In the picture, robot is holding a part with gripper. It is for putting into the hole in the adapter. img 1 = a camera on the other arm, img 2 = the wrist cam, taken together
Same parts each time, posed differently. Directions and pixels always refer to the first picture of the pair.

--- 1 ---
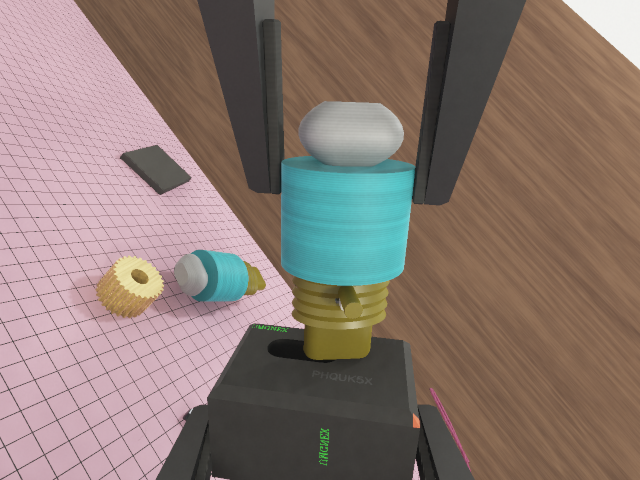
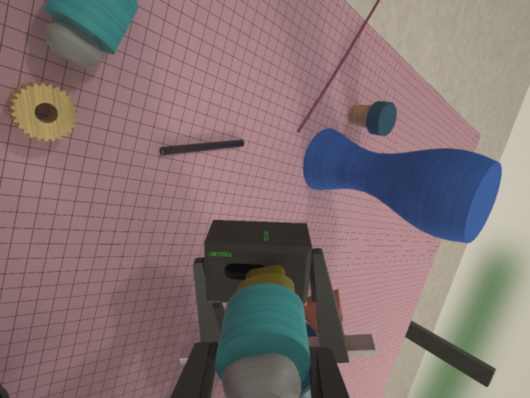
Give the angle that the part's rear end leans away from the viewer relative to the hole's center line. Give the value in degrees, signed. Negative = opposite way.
0
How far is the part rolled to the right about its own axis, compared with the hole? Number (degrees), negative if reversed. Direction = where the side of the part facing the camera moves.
15
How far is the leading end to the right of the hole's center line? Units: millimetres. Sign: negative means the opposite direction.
8.9

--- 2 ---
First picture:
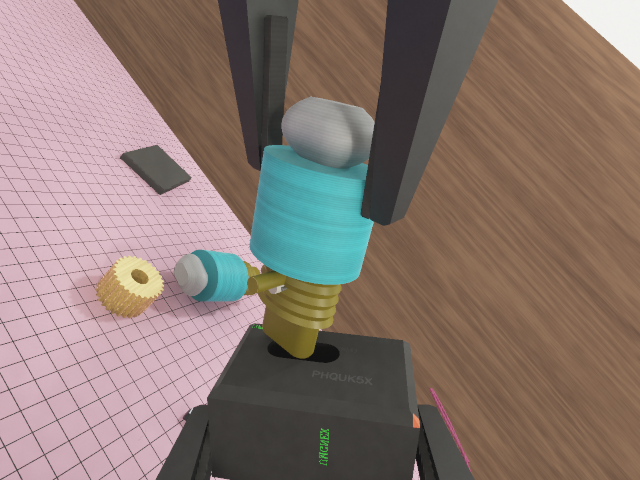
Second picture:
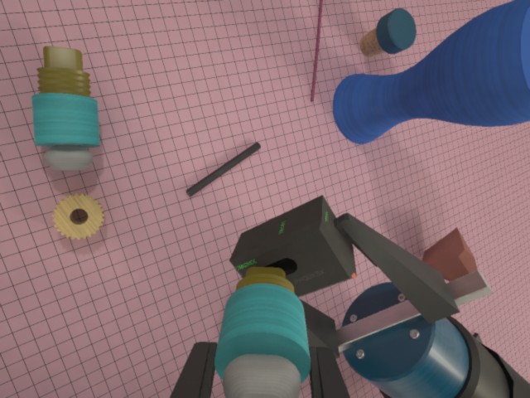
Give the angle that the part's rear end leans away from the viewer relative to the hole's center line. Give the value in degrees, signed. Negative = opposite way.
-2
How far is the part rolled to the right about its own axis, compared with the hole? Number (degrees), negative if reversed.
-34
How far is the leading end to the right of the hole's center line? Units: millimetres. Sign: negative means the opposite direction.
-4.5

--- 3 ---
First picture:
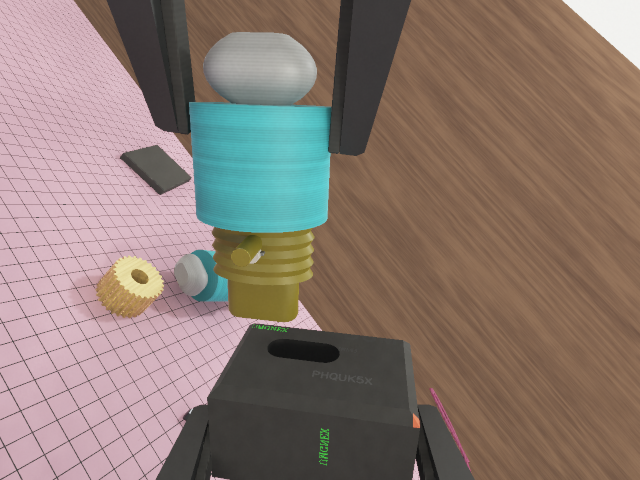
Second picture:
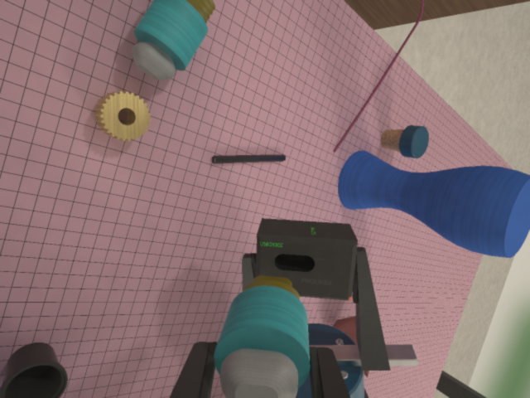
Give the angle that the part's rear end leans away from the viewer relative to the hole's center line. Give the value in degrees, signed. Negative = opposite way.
0
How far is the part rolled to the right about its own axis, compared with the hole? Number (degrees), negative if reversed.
0
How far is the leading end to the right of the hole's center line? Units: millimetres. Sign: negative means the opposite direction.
-10.4

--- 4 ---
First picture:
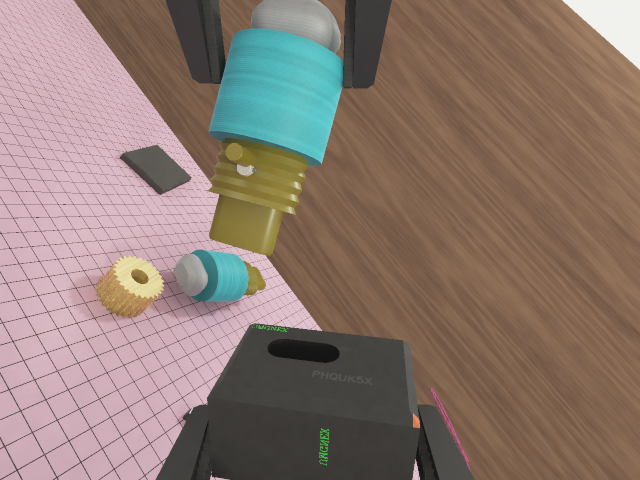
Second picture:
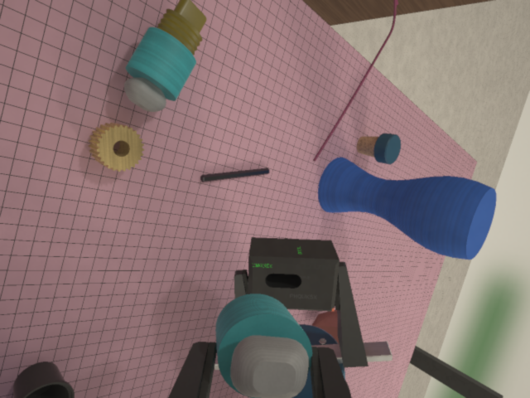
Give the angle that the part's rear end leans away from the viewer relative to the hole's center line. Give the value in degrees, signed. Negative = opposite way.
16
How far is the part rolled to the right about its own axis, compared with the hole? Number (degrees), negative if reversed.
-8
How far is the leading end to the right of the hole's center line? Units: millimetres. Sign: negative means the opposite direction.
-16.6

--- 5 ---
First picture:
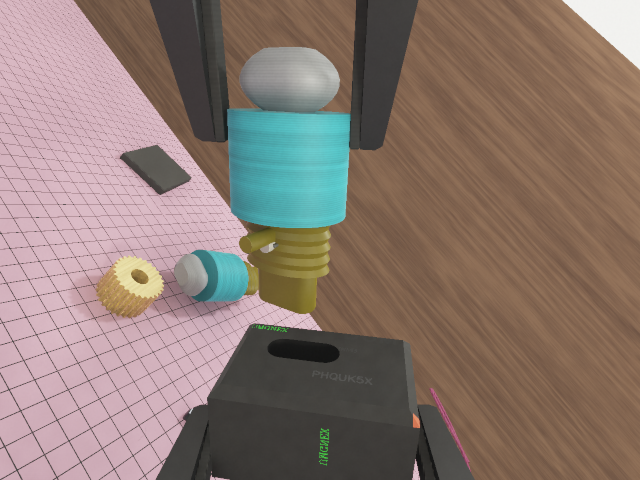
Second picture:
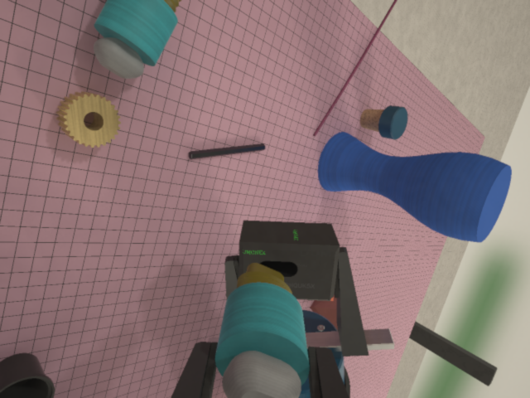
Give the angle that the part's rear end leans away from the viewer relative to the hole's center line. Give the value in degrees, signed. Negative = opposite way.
0
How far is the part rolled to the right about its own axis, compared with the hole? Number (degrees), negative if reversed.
-24
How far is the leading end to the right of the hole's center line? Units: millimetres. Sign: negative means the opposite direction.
-4.8

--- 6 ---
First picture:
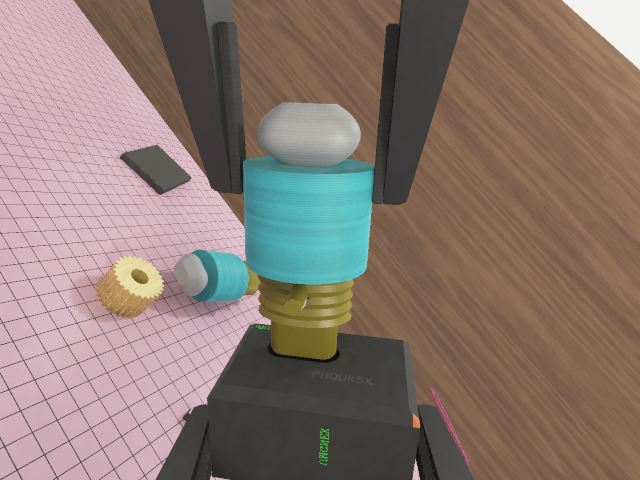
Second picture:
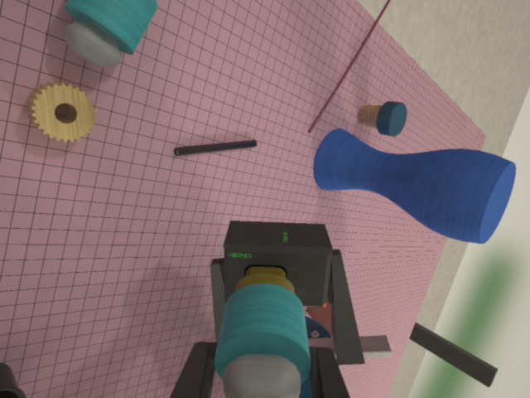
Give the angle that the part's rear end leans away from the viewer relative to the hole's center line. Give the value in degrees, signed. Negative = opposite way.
0
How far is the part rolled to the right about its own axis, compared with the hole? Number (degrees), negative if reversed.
0
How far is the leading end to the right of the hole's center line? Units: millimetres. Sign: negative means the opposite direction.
0.0
